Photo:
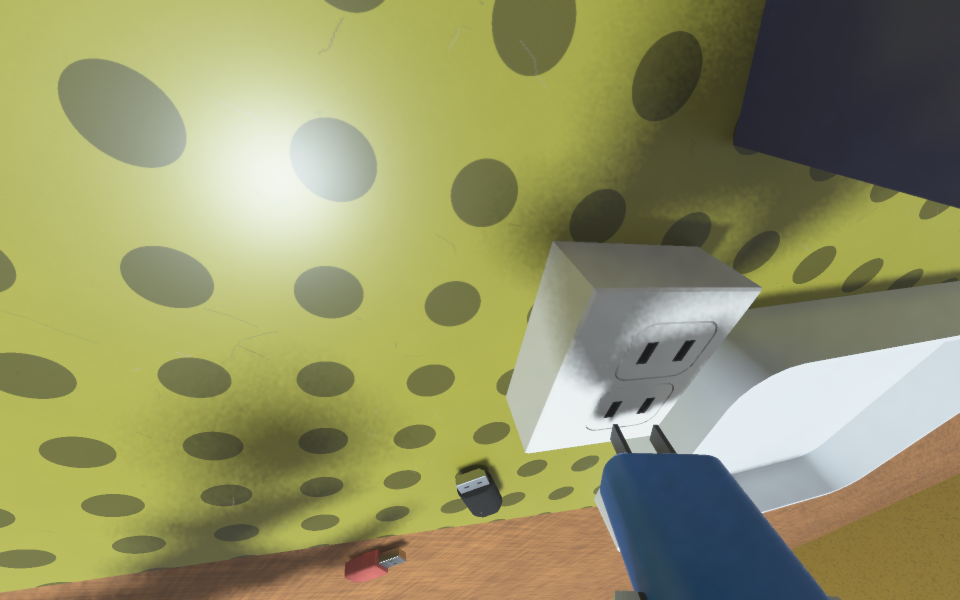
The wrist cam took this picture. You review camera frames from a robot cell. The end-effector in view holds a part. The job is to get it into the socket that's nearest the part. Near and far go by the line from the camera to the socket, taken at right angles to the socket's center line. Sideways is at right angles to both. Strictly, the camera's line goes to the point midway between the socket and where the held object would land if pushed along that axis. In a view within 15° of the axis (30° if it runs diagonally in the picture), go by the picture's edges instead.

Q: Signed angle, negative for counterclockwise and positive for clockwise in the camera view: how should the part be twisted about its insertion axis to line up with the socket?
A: 7.0°
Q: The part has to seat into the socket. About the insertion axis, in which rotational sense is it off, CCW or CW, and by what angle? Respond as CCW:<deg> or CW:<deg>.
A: CCW:7.0
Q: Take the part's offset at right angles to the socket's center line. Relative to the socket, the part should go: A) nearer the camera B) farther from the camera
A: A
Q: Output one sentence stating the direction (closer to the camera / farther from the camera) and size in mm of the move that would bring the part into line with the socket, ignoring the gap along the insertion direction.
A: Move it 3.3 mm closer to the camera.
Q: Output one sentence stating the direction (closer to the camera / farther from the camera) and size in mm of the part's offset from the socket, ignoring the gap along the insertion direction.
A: The part is 3.3 mm farther from the camera.
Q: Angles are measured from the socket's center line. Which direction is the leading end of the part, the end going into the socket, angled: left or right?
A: right
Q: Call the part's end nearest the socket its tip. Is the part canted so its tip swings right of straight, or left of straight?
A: Right
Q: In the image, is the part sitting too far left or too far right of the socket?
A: Left
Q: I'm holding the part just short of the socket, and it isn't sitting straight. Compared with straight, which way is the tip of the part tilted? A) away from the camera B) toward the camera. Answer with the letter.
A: A
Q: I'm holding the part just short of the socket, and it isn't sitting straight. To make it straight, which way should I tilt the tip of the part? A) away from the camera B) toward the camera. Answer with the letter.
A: B
